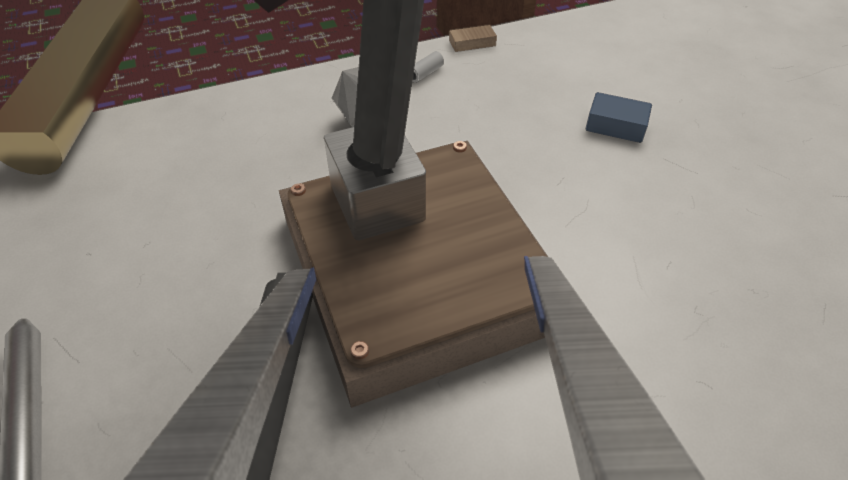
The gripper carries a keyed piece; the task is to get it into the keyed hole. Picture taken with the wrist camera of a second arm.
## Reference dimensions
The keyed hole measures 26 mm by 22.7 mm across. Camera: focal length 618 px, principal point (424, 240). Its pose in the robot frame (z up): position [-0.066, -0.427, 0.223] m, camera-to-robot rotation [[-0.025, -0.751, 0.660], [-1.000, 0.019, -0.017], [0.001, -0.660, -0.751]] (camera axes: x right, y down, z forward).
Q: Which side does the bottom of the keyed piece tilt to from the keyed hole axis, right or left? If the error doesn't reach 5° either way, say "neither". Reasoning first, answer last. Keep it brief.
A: Bottom at (377, 150)
50 mm back along its center line: (389, 37)
If it were straight, that would be at (369, 40)
The difference has a component of 20.7 px right
At about 2.85 px/mm, that's 20.7 / 2.85 = 7.3 mm
Its rear end leans asin(7.3 / 50) = 8° that way, so its bottom points left
Answer: left

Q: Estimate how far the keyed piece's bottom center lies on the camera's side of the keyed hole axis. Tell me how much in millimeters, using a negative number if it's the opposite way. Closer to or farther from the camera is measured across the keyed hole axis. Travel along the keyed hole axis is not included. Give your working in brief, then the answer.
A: Bottom at (377, 150), keyed hole at (373, 153)
Gap along the axis ≈ 4.4 mm
Pushed straight in, it lands at (378, 158)
Its miss has a component of 5.7 px toward the camera
Scale that way ≈ 1.58 px/mm
Offset = 5.7 / 1.58 = 3.6 mm
Answer: +3.6

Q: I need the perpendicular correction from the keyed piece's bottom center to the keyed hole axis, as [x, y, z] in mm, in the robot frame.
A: [3.4, 2.1, 0.0]

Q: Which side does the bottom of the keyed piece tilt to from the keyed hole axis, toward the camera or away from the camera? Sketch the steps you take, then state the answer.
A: If it were straight, the keyed piece would be seen about 50° from end-on
It's seen about 53° from end-on
Its rear end leans 53 - 50 = 3° away from the camera, so its bottom points toward the camera
Answer: toward

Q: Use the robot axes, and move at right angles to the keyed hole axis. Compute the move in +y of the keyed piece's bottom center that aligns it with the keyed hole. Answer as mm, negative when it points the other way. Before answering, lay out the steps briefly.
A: Move right ≈ -1.8 mm, along [0.08, -1.00, 0.00]
Move away from the camera ≈ 3.6 mm, along [1.00, 0.08, 0.00]
y: -1.8 × -1.0 + 3.6 × 0.08 = 2.1 mm
Answer: +2.1

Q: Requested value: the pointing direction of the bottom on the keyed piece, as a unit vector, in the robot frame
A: [-0.06, 0.14, -0.99]

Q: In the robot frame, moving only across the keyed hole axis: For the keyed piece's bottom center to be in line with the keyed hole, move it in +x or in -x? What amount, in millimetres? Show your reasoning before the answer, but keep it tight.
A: Move right ≈ -1.8 mm, along [0.08, -1.00, 0.00]
Move away from the camera ≈ 3.6 mm, along [1.00, 0.08, 0.00]
x: -1.8 × 0.08 + 3.6 × 1.0 = 3.5 mm
Answer: 3.5 mm +x

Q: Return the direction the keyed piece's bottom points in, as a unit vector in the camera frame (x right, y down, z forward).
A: [-0.14, 0.70, 0.70]
